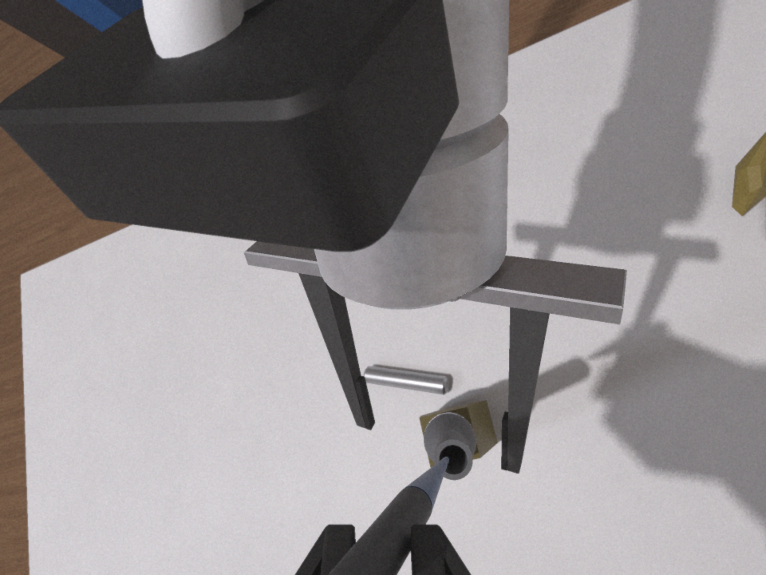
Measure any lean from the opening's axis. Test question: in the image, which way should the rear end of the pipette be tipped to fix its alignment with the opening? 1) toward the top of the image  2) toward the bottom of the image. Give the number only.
1

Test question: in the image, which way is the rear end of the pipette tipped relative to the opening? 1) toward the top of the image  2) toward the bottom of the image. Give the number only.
2

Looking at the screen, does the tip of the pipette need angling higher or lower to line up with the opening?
Lower

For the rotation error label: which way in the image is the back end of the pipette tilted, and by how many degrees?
Left, 10°

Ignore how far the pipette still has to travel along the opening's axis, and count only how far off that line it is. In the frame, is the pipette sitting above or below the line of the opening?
Above

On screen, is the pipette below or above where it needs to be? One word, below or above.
above

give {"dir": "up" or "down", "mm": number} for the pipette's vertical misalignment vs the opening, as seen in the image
{"dir": "up", "mm": 2.2}

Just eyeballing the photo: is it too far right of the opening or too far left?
It's too far left.

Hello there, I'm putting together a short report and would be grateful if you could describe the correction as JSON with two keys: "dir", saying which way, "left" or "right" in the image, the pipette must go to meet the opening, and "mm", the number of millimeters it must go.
{"dir": "right", "mm": 2.9}
